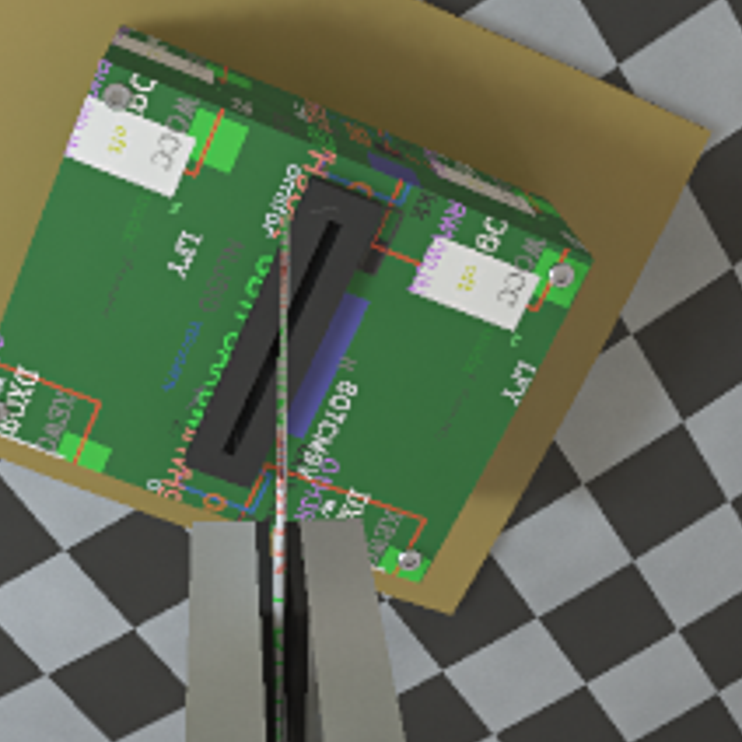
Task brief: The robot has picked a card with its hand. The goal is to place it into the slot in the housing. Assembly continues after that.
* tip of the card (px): [284, 367]
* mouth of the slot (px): [280, 342]
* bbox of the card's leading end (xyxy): [281, 221, 288, 500]
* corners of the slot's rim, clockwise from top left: [328, 219], [342, 224], [234, 456], [221, 451]
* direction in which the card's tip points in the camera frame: [0.04, -0.26, 0.96]
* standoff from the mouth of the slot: 45.6 mm
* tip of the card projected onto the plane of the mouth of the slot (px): [277, 273]
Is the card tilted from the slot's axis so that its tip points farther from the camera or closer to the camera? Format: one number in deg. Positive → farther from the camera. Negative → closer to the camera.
0
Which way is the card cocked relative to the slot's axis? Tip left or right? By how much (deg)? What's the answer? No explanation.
right, 2°
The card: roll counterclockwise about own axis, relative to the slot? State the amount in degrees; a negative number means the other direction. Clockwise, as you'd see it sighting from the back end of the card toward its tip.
23
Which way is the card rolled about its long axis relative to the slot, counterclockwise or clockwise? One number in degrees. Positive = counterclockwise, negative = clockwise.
23
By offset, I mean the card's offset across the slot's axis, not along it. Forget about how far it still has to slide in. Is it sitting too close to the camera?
Yes
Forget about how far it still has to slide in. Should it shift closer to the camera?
No
